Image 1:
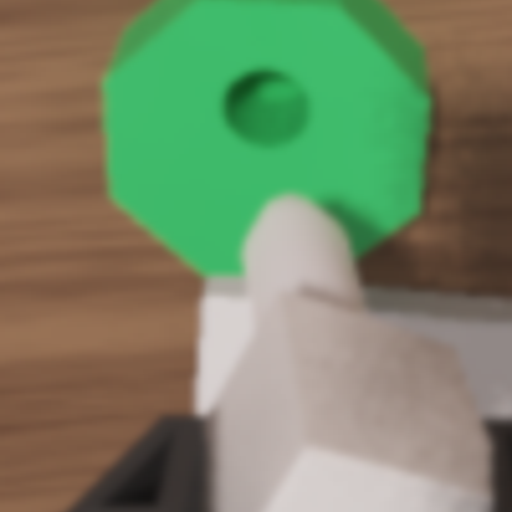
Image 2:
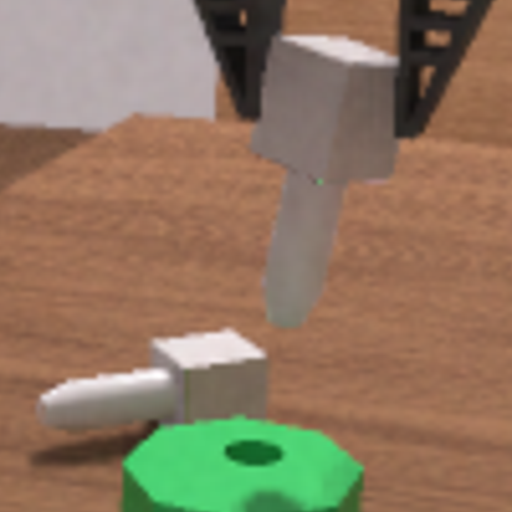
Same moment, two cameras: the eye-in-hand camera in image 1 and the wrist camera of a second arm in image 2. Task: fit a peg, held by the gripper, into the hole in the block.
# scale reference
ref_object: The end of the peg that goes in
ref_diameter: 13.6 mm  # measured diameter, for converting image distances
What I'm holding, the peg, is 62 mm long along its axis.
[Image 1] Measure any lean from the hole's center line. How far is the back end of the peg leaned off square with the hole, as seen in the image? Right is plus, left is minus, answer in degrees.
9°
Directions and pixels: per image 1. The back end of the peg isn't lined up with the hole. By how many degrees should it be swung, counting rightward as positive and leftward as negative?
-9°
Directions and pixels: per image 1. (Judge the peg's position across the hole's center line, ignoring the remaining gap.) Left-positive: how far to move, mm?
5.3 mm
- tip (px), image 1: (289, 219)
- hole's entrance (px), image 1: (266, 109)
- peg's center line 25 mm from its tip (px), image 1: (311, 329)
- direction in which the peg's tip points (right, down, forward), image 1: [-0.22, -0.51, 0.83]
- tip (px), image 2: (284, 321)
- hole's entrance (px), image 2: (253, 452)
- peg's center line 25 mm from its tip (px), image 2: (308, 215)
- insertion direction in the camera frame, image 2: [-0.06, 0.94, 0.35]
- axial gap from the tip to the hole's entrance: 32.8 mm
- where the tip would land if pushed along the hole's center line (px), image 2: (276, 456)
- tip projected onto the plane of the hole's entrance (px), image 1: (300, 108)
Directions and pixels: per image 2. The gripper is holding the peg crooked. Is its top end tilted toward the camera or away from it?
toward
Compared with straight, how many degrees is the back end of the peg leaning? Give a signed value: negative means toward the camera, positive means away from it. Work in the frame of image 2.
-2°
